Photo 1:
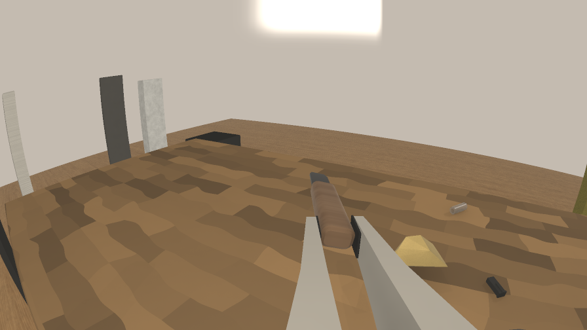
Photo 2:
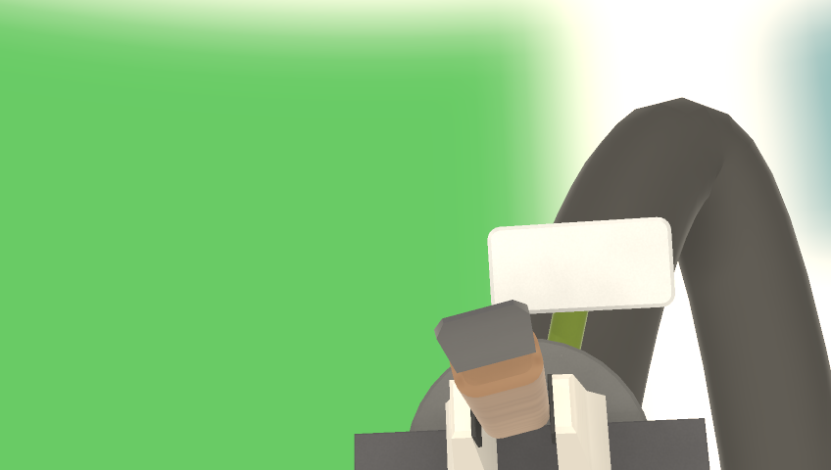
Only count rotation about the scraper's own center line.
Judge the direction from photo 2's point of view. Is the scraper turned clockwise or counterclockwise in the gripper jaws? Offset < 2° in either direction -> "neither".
counterclockwise

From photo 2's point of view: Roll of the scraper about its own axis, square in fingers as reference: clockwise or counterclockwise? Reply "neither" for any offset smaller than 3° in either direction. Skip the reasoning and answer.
counterclockwise
